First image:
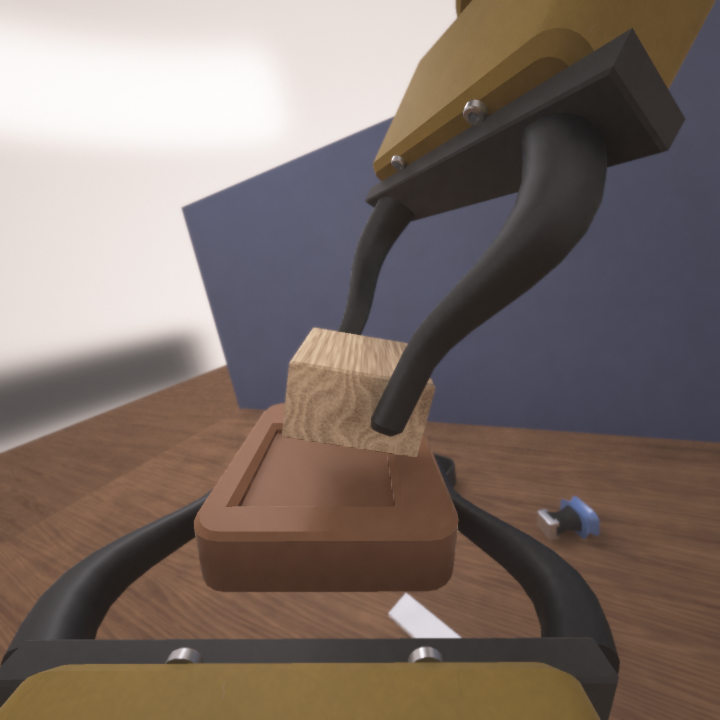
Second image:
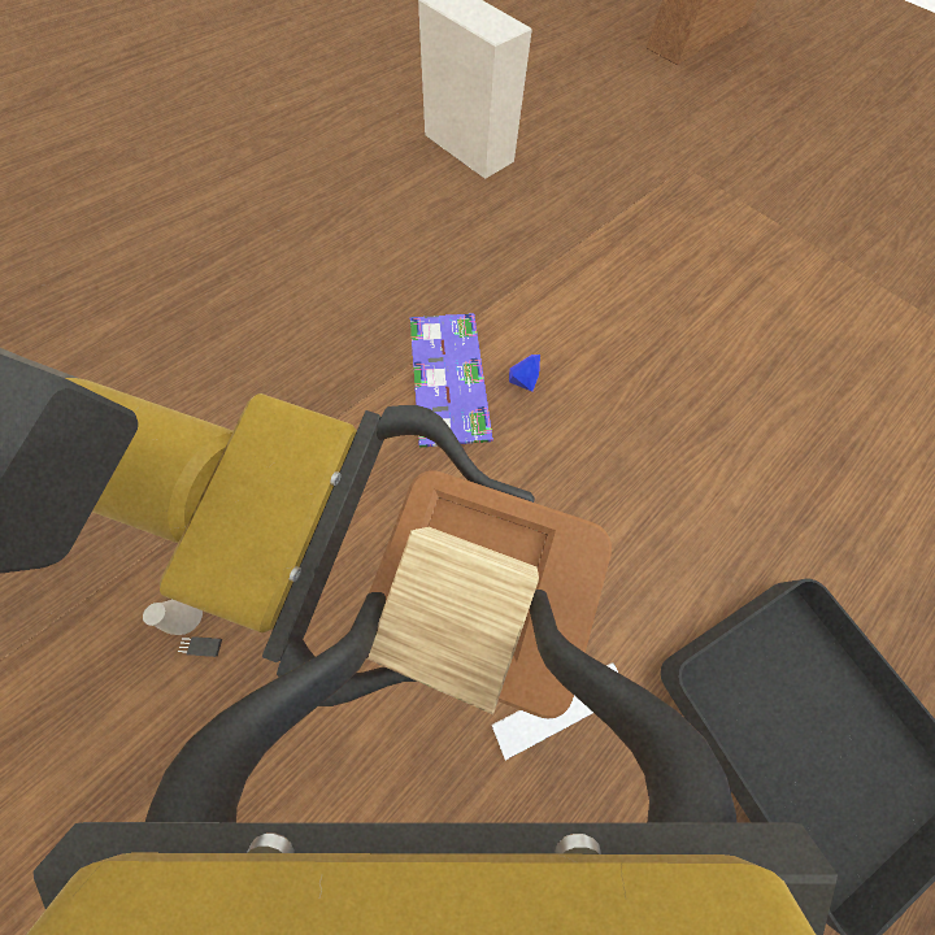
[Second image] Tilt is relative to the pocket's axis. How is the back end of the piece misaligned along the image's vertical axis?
Tilted down

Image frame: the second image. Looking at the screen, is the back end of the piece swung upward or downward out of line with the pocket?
downward

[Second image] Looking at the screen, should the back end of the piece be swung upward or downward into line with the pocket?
upward

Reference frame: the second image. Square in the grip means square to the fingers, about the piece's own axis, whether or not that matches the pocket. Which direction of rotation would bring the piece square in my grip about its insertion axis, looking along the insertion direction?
Counterclockwise

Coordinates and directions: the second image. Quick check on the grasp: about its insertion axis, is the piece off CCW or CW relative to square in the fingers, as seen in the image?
CW

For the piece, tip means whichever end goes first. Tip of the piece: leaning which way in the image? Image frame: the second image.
Right

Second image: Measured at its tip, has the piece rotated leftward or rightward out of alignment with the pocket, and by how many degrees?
Rightward, 6°

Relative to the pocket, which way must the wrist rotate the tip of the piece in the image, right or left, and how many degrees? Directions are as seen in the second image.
Left, 6 degrees

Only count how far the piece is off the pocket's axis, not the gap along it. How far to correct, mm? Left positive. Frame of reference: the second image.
-2.8 mm

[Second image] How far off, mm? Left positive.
2.8 mm

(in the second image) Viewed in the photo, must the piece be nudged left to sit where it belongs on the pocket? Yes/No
No

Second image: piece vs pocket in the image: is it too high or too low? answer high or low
low

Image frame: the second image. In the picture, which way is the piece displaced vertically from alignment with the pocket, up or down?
Down

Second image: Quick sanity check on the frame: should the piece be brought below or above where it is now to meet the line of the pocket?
Above
